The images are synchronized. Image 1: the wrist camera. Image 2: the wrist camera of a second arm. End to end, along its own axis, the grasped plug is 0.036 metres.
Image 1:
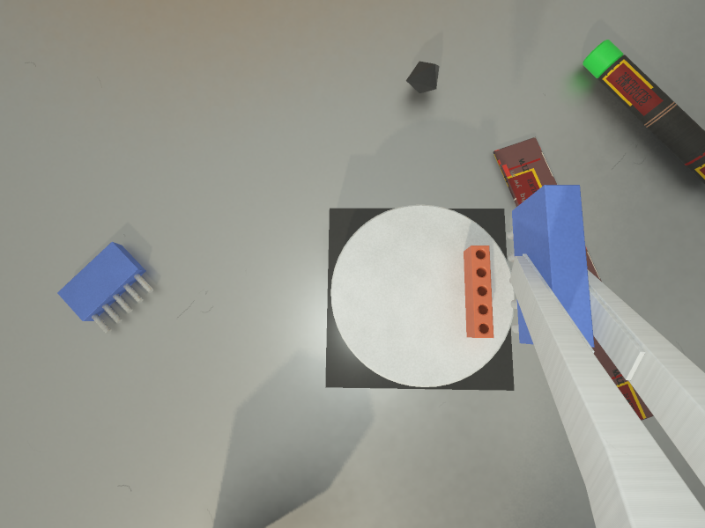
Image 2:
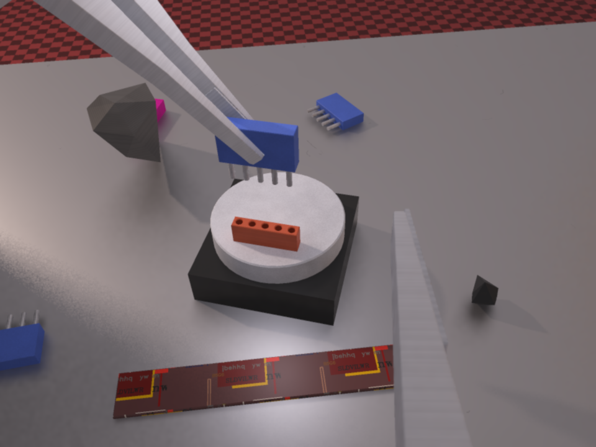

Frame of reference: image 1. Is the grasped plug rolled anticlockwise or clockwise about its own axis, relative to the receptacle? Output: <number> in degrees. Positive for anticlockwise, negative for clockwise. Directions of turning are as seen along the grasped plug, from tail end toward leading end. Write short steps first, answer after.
Across its leading end, its midline runs from (511, 230) to (516, 332)
Matched to the receptacle, that would run from (511, 230) to (516, 332)
So it's rolled about 0°
Answer: 0
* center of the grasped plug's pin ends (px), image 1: (513, 280)
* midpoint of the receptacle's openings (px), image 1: (482, 290)
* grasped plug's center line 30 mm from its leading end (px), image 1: (557, 266)
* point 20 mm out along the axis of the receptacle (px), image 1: (498, 285)
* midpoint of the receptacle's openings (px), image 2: (265, 225)
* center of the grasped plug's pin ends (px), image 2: (260, 180)
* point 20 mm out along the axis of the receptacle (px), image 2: (262, 200)
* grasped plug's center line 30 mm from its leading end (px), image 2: (256, 135)
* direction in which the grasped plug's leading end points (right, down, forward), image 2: [0.02, 0.70, 0.71]
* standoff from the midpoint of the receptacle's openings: 34.8 mm
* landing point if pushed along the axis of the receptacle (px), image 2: (265, 225)
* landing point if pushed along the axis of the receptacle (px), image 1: (483, 290)
